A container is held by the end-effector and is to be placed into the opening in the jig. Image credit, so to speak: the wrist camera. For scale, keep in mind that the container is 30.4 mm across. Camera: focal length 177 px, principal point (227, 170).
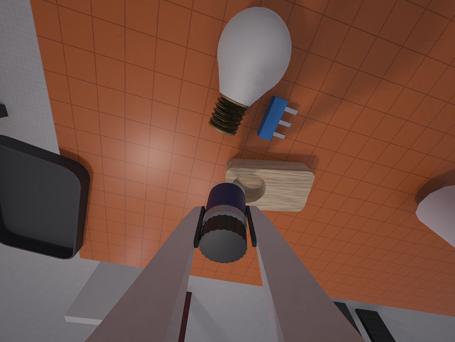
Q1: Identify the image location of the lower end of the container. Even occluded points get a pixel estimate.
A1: (227, 194)
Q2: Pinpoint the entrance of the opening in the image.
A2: (248, 188)
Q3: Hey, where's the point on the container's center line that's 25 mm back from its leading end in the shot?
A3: (225, 213)
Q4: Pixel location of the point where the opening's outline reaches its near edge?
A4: (247, 173)
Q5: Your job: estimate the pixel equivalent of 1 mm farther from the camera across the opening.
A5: 0.8
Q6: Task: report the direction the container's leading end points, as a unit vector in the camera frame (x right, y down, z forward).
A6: [0.05, -0.46, 0.89]
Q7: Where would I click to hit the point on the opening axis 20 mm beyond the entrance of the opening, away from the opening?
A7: (250, 201)
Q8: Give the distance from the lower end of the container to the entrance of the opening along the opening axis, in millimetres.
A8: 29.5
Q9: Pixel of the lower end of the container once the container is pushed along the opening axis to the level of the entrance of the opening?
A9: (227, 176)
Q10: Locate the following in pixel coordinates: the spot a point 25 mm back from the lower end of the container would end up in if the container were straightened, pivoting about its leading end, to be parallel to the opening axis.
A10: (227, 214)
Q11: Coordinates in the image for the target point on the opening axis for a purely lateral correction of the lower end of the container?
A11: (251, 207)
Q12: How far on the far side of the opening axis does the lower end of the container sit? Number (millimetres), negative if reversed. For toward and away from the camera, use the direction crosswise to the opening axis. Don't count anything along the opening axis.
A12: -17.9
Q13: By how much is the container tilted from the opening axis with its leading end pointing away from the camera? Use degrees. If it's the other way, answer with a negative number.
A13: 2
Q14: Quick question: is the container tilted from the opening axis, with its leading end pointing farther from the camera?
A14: Yes
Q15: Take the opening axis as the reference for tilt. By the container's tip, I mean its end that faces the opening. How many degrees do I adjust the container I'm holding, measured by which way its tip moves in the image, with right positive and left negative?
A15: -3°
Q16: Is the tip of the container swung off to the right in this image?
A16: Yes.
